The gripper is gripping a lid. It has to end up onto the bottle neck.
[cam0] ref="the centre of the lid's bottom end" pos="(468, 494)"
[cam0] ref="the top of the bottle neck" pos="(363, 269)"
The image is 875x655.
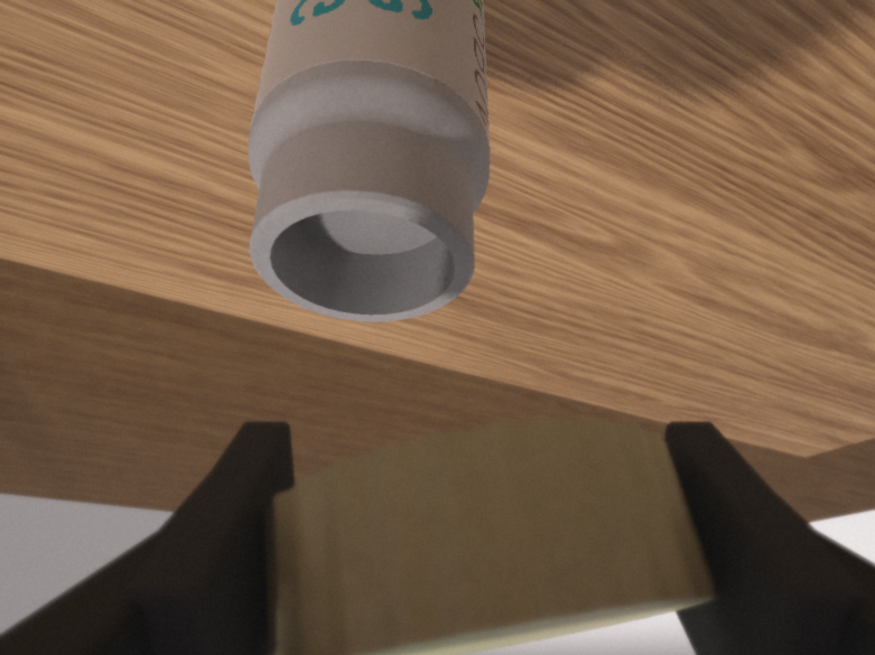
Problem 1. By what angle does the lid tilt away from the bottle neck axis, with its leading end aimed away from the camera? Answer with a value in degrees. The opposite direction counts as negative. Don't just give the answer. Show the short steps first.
Leading end at (468, 494)
10 mm back along its center line: (486, 591)
If it were straight, that would be at (470, 593)
The difference has a component of 0.3 px closer to the camera
At about 1.6 px/mm, that's 0.3 / 1.6 = 0.2 mm
Its rear end leans asin(0.2 / 10) = 1° that way, so its leading end points farther from the camera
Final answer: 1
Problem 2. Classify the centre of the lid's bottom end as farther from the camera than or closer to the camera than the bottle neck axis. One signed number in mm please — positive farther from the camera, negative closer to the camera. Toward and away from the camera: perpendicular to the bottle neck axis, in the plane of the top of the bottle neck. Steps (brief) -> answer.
Leading end at (468, 494), bottle neck at (363, 269)
Gap along the axis ≈ 41.5 mm
Pushed straight on, it lands at (464, 199)
Its miss has a component of 73.7 px closer to the camera
Scale that way ≈ 4.0 px/mm
Offset = 73.7 / 4.0 = 18.4 mm
Final answer: -18.4
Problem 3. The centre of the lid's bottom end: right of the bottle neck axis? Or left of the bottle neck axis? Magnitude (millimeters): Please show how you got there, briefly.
Leading end at (468, 494), bottle neck at (363, 269)
Gap along the axis ≈ 41.5 mm
Pushed straight on, it lands at (464, 199)
Its miss has a component of 97.1 px right
Scale that way ≈ 6.57 px/mm
Offset = 97.1 / 6.57 = 14.8 mm
Final answer: 14.8 mm right
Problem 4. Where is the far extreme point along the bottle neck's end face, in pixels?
(367, 321)
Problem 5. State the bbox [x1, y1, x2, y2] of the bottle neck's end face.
[253, 198, 469, 321]
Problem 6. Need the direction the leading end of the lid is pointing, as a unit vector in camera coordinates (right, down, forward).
[-0.16, -0.87, 0.48]
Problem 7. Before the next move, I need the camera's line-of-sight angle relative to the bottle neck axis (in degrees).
56
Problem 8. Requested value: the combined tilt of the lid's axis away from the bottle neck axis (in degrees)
9
